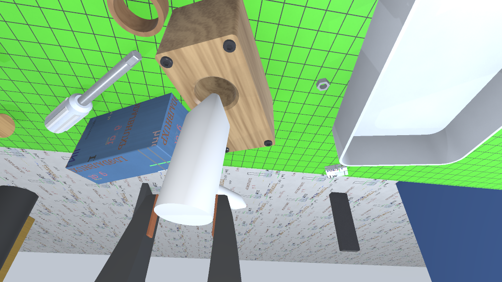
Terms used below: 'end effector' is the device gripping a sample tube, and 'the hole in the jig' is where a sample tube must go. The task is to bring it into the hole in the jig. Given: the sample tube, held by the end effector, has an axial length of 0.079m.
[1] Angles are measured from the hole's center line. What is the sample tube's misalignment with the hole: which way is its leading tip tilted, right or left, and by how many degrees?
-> Right, 4.9 degrees
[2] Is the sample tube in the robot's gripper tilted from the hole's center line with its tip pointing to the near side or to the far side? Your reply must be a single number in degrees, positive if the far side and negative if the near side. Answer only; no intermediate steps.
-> +1.0
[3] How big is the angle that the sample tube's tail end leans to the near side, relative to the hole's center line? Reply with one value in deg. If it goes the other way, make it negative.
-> +1.0
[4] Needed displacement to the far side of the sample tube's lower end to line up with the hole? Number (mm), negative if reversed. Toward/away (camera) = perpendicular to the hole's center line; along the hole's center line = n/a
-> -0.1
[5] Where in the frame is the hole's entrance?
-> [214, 95]
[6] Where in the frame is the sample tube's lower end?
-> [214, 97]
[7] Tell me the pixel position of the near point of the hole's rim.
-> [217, 79]
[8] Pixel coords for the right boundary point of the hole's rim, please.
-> [235, 98]
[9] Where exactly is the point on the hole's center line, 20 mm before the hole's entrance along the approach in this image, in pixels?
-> [211, 118]
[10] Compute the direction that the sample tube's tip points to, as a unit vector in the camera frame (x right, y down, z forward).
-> [0.09, -0.79, 0.61]
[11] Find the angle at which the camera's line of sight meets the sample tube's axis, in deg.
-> 44.1°
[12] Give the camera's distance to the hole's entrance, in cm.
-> 16.4 cm
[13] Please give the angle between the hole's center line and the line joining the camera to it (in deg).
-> 44.4°
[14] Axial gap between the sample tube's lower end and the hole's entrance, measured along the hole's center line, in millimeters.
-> 1.5 mm
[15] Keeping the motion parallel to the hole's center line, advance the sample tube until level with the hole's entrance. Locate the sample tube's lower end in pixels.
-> [215, 95]
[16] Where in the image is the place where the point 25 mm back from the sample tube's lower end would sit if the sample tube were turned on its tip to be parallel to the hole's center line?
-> [210, 127]
